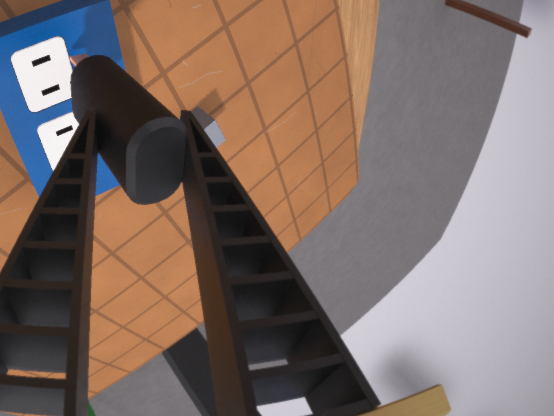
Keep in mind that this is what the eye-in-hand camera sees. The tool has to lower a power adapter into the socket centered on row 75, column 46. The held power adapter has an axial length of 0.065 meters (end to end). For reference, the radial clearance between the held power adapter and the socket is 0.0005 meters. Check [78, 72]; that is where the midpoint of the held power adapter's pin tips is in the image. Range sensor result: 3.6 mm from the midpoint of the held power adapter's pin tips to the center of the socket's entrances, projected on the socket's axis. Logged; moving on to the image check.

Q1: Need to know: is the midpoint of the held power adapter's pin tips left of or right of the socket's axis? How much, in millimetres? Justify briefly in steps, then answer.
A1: Leading end at [78, 72], socket at [46, 75]
Gap along the axis ≈ 3.6 mm
Pushed straight in, it lands at [75, 69]
Its miss has a component of 30.3 px right
Scale that way ≈ 2.57 px/mm
Offset = 30.3 / 2.57 = 11.8 mm
So: 11.8 mm right

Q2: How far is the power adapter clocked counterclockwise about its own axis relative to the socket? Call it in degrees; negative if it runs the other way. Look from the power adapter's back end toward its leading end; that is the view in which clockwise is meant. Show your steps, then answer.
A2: Across its leading end, its midline runs from [70, 73] to [86, 70]
Matched to the socket, that would run from [70, 75] to [86, 69]
So it's rolled about 11° clockwise
So: -11

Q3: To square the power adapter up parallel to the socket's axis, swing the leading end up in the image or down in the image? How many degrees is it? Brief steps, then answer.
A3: Leading end at [78, 72]
50 mm back along its center line: [135, 138]
If it were straight, that would be at [135, 135]
The difference has a component of 2.6 px down in the image
At about 3.12 px/mm, that's 2.6 / 3.12 = 0.8 mm
Its back end leans asin(0.8 / 50) = 1° that way, so its leading end points up in the image
So: 1 deg down

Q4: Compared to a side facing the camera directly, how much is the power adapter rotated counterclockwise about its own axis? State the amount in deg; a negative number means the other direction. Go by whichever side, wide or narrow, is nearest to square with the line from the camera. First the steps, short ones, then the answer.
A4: Across its leading end, its midline runs from [70, 73] to [86, 70]
Square to the camera, that would run from [72, 77] to [85, 66]
So it's rolled about 33° clockwise
So: -33

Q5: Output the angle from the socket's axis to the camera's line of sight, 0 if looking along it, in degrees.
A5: 25

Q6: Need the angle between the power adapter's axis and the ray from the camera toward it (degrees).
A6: 28
